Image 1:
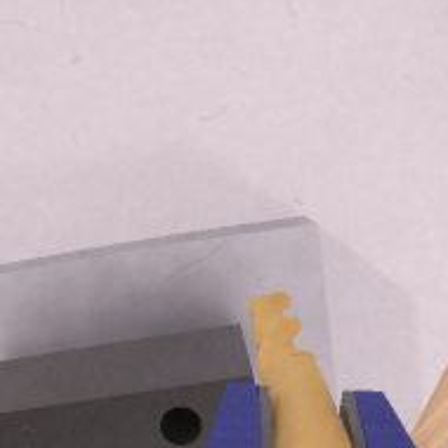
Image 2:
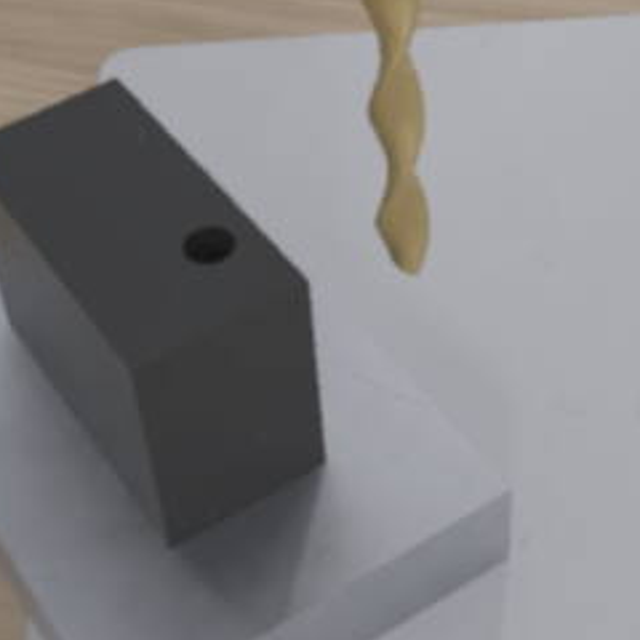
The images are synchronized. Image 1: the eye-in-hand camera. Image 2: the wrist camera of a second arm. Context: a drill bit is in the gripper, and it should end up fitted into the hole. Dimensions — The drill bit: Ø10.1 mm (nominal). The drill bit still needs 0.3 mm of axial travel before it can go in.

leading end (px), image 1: x=269, y=303
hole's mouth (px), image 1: x=180, y=426
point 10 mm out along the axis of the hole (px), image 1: x=180, y=441
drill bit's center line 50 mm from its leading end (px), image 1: x=286, y=361
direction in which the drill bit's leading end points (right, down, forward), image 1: [0.04, -0.35, 0.94]
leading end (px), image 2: x=404, y=259
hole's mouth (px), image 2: x=209, y=245
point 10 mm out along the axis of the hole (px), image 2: x=203, y=206
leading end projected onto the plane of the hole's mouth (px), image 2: x=404, y=260
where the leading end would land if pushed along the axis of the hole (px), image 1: x=269, y=303
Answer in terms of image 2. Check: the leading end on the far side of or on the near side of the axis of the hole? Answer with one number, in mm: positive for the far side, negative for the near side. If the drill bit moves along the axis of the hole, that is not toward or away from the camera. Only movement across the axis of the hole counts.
-9
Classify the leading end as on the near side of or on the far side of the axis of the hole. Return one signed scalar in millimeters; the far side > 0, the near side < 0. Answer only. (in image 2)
-9
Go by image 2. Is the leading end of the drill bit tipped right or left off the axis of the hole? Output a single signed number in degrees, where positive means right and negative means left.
1
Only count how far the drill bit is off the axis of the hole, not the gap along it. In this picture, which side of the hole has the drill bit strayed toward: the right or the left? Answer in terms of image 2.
It has strayed toward the right.
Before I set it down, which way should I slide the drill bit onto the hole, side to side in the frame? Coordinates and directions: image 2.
Left
